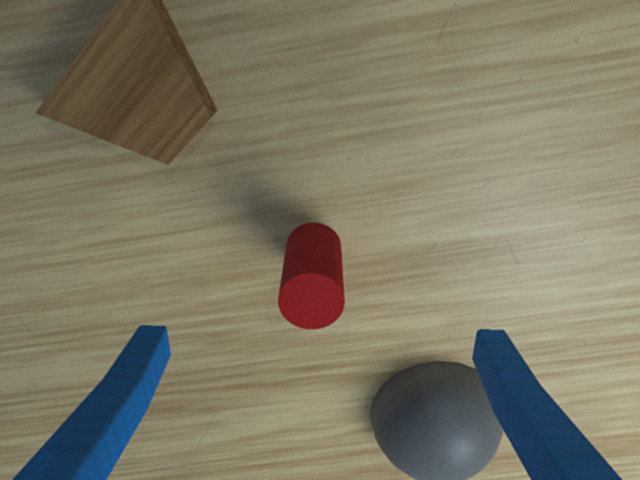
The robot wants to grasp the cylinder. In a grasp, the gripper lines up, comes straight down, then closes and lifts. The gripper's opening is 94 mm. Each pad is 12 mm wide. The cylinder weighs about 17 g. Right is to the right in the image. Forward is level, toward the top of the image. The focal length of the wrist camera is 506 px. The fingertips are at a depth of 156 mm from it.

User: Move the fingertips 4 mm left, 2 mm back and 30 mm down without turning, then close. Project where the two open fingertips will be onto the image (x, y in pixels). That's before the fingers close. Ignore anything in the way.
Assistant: (181, 294) and (440, 297)

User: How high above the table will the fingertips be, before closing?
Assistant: 39 mm

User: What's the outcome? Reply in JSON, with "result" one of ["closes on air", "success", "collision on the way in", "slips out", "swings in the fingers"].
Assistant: {"result": "success"}
